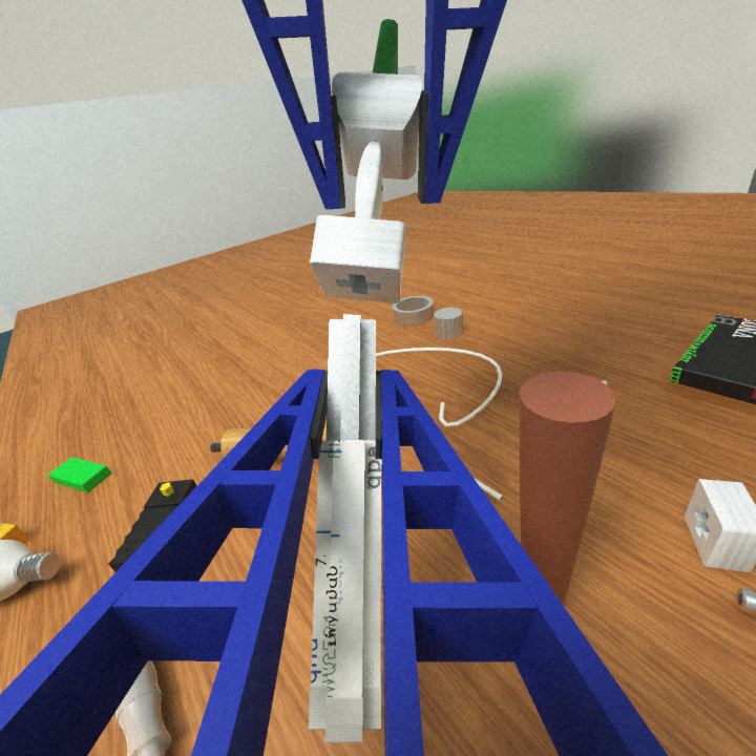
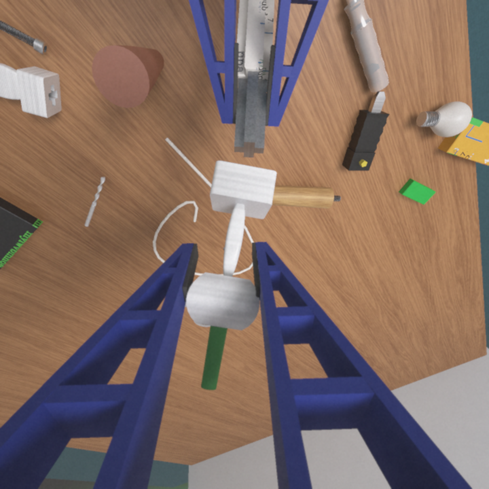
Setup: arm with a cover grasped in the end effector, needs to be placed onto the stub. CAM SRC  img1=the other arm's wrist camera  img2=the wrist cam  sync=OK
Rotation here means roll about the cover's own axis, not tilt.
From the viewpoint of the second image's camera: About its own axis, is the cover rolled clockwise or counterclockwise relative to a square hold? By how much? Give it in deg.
Clockwise, 3°
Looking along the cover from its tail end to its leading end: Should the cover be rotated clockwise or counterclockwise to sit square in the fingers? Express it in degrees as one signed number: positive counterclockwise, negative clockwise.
3
